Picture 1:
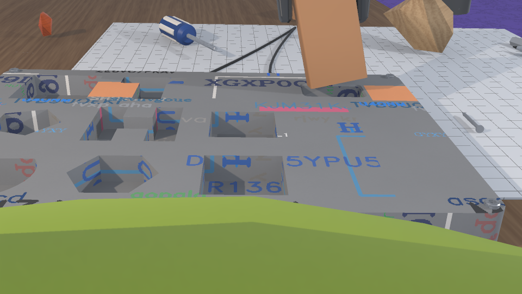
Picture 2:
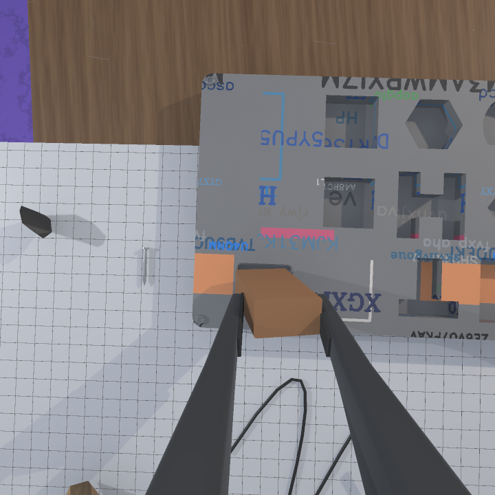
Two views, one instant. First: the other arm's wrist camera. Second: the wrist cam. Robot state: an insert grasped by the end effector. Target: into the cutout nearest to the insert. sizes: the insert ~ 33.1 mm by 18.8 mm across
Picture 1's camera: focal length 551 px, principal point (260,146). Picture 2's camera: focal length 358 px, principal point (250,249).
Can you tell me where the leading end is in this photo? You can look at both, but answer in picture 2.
(261,283)

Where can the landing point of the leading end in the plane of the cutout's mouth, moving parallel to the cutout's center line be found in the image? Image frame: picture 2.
(261,282)

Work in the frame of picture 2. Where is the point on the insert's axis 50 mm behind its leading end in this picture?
(282,310)

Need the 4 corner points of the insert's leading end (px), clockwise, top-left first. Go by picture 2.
(235,269), (286,268), (285,296), (235,298)

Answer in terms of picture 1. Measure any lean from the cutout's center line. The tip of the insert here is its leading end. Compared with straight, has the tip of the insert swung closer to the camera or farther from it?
closer

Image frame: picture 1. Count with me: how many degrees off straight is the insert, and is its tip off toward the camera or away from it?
9 degrees, toward the camera.

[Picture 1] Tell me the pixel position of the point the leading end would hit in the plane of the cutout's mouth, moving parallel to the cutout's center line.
(335,89)

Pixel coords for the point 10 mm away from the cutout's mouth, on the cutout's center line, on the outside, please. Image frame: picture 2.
(264,282)

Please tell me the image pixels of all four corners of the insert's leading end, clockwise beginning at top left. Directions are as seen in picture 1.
(306,84), (360,73), (368,77), (311,89)

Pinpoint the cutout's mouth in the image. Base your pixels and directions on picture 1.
(332,90)

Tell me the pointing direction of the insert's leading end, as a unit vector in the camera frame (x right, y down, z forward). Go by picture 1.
[0.19, 0.95, 0.25]

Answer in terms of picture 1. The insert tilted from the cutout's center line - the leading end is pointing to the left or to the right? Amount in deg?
right, 14°

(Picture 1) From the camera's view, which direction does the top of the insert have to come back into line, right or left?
Right

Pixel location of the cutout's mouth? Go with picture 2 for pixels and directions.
(264,281)

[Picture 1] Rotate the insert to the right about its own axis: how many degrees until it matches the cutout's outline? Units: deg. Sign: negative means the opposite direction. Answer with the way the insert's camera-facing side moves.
-2

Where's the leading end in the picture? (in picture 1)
(336,81)

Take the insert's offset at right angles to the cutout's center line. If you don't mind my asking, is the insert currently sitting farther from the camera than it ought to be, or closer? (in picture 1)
farther

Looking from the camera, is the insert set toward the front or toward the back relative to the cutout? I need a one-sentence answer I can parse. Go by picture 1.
It is set toward the back.

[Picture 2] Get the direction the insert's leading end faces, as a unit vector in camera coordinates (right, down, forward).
[-0.19, -0.18, 0.97]

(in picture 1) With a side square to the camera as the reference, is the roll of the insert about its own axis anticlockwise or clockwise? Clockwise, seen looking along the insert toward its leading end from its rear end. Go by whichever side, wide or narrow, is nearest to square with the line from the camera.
anticlockwise
